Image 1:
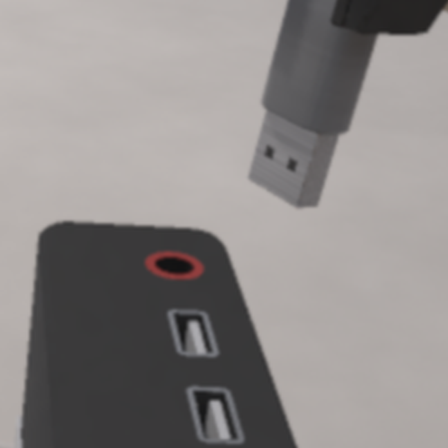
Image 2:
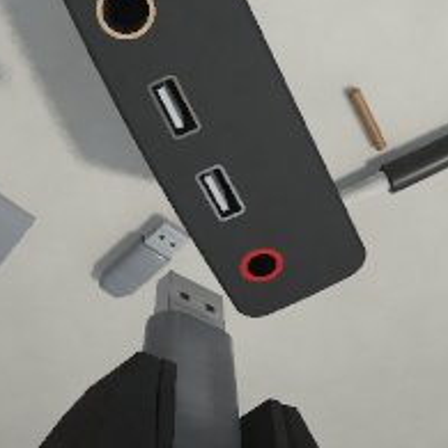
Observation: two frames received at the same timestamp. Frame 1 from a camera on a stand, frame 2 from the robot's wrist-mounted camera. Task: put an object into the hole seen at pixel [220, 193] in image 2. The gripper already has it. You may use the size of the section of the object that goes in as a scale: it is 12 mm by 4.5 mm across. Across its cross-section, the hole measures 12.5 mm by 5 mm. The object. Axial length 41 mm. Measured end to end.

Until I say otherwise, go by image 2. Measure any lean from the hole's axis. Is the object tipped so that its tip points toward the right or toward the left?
Its tip points toward the right.
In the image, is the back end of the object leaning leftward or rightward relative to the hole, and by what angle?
Leftward, 4°
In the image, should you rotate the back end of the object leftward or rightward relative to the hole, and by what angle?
Rightward, 4°
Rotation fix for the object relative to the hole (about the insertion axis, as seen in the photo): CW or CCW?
CW
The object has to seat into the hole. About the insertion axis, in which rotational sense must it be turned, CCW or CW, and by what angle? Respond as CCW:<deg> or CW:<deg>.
CW:28
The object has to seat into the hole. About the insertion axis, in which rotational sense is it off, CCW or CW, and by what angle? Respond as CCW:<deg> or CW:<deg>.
CCW:28
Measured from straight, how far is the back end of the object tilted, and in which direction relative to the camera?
5°, away from the camera
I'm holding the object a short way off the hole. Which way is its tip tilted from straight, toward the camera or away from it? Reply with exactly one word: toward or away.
toward
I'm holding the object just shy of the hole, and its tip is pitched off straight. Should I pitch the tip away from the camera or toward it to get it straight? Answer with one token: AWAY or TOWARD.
AWAY
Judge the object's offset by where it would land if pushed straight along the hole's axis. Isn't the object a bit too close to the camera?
No
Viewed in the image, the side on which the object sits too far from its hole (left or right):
Left
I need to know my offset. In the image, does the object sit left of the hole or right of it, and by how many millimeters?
Left of it, 9.1 mm
